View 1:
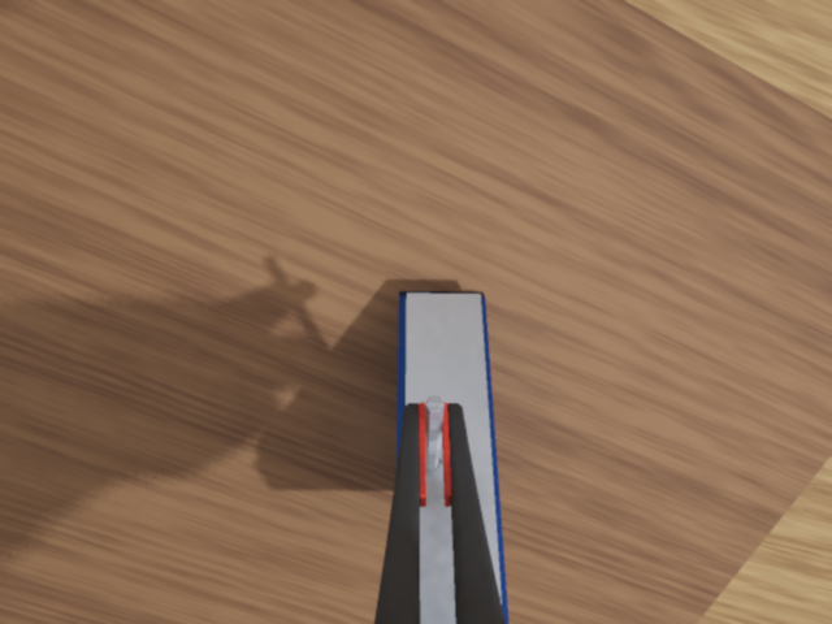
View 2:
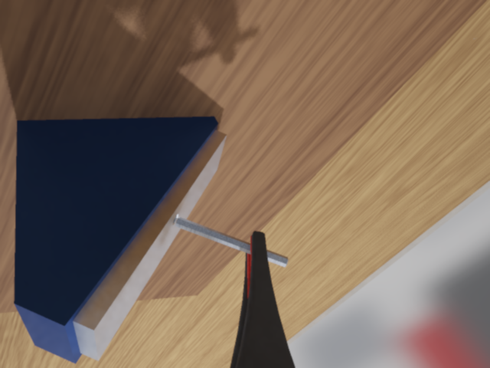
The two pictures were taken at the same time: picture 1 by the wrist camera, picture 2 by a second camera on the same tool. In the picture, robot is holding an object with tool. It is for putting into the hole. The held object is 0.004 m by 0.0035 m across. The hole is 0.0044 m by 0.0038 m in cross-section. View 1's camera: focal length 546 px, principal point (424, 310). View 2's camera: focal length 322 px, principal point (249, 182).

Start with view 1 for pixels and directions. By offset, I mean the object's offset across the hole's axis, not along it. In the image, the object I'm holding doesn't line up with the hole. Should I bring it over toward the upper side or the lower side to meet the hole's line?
upper
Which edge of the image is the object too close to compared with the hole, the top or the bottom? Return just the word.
bottom
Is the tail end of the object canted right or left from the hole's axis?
Left
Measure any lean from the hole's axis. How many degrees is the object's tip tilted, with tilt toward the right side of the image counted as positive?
2°
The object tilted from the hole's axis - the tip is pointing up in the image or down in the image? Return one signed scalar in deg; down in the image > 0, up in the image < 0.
+2
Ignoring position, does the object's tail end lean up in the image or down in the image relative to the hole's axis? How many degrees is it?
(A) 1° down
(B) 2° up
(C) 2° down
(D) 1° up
B
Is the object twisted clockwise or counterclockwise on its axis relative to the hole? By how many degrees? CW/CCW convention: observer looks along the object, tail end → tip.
0°
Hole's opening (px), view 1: (433, 461)
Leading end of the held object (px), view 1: (431, 464)
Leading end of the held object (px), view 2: (177, 221)
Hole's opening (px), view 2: (175, 219)
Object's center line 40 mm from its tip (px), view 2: (272, 257)
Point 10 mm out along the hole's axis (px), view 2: (198, 229)
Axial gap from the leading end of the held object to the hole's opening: 1.1 mm
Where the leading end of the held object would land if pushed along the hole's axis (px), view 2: (174, 220)
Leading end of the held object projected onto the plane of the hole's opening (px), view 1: (431, 465)
